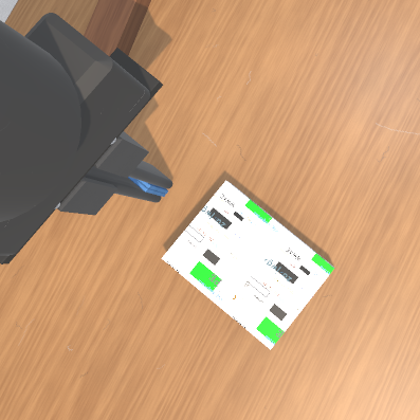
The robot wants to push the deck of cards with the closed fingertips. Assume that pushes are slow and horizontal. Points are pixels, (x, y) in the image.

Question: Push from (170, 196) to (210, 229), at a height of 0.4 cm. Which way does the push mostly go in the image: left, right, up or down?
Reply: right

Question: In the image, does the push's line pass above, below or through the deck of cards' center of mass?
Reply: Through it

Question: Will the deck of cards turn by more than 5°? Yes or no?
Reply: No
